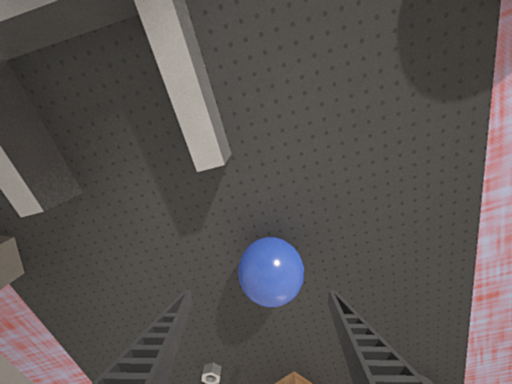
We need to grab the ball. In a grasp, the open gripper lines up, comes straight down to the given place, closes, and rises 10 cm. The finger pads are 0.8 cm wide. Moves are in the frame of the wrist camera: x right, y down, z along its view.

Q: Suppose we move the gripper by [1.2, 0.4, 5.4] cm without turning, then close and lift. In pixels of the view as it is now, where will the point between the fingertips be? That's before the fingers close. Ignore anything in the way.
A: [274, 268]

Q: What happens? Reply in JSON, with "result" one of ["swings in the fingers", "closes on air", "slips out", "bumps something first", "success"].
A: {"result": "success"}

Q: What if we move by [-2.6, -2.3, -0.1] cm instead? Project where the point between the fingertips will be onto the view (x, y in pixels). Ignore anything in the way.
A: [207, 251]

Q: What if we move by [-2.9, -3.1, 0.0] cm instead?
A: [203, 235]
